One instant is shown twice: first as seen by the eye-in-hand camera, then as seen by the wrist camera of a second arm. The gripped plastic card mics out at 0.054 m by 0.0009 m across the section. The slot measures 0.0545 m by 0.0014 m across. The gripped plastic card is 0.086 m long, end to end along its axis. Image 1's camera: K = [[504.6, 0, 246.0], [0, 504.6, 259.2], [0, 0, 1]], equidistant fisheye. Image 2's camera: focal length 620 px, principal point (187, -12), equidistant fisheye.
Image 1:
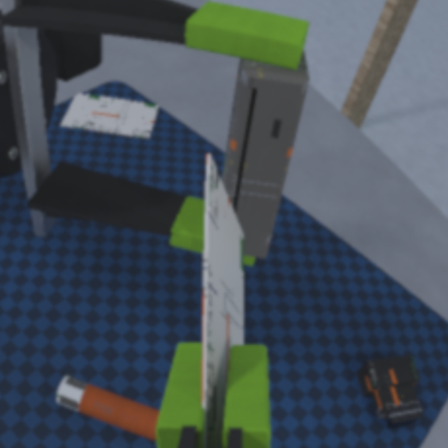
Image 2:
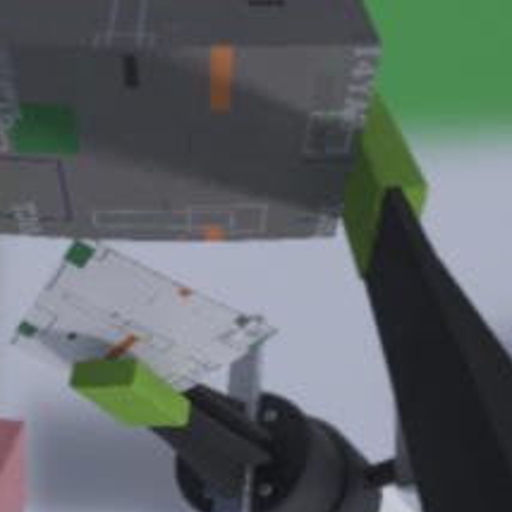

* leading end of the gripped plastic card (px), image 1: (227, 199)
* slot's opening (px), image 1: (242, 163)
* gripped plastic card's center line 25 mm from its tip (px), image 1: (227, 282)
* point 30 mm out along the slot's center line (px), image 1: (238, 227)
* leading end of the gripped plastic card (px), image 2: (181, 285)
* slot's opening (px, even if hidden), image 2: (184, 230)
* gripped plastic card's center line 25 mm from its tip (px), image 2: (142, 321)
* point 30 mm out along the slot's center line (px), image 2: (184, 298)
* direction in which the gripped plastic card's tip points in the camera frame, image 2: [0.42, -0.73, -0.54]
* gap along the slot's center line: 0.0179 m
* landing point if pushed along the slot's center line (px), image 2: (180, 242)
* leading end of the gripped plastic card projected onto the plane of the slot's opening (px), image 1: (230, 164)

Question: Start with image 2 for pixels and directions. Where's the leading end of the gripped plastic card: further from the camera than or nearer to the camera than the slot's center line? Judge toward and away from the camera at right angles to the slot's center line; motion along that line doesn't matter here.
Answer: nearer

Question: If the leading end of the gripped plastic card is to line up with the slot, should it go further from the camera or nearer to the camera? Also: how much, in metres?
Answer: 0.0035 m further

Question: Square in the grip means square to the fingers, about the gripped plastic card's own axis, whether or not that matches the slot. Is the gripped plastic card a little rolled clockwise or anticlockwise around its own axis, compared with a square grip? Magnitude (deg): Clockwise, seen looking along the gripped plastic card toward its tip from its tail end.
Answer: 8 degrees anticlockwise

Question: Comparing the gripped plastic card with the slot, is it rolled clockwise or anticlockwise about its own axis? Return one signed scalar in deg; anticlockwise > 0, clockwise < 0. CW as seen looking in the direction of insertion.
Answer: 16

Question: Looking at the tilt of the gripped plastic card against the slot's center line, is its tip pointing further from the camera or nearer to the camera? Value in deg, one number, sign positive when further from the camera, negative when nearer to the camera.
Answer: -6

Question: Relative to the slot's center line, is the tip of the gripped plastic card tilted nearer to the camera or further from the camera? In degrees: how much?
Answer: 6 degrees nearer

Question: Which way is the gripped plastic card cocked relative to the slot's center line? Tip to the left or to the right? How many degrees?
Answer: 24 degrees right
